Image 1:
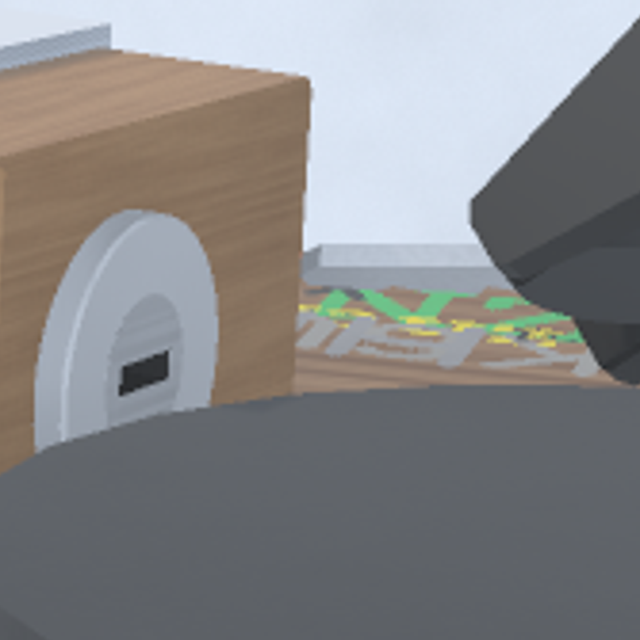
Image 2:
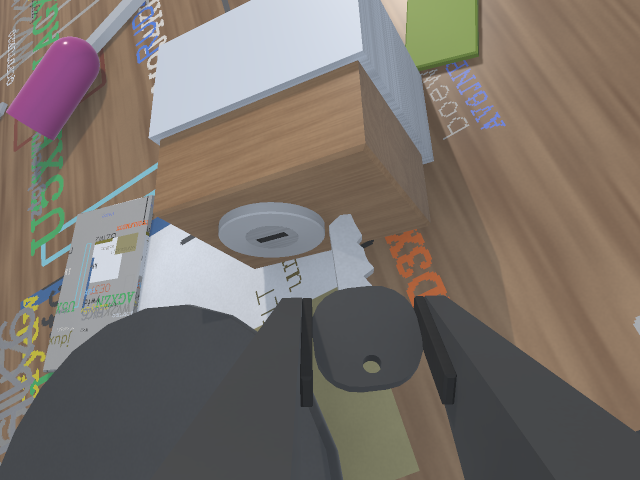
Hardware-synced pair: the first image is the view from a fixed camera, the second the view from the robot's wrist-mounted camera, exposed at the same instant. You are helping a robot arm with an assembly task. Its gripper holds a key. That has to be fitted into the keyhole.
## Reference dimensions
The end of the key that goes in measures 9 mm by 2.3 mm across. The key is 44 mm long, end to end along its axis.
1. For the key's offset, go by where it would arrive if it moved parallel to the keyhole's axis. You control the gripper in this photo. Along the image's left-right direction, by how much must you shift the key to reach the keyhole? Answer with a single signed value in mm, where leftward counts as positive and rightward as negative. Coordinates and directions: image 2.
+19.6 mm
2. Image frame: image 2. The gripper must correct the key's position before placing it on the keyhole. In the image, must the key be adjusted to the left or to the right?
To the left
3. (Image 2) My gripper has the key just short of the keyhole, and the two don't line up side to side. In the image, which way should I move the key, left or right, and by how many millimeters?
Left, 19.6 mm
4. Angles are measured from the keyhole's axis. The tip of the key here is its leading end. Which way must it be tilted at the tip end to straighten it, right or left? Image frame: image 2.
right
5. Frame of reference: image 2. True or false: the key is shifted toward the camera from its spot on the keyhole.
True
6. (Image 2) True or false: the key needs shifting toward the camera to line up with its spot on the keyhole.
False
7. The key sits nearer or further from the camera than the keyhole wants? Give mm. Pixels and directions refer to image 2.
Nearer, 17.9 mm.
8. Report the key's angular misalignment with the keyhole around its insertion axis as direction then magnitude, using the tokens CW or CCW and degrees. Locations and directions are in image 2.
CW 28
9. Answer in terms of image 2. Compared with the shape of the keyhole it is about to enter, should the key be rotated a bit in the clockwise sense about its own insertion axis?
No
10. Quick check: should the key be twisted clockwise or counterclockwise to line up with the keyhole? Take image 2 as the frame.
counterclockwise
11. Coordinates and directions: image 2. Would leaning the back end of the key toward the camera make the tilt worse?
Yes
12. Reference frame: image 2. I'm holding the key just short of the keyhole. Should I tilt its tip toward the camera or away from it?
Toward the camera.
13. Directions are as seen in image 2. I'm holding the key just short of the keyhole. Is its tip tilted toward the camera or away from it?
Away from the camera.
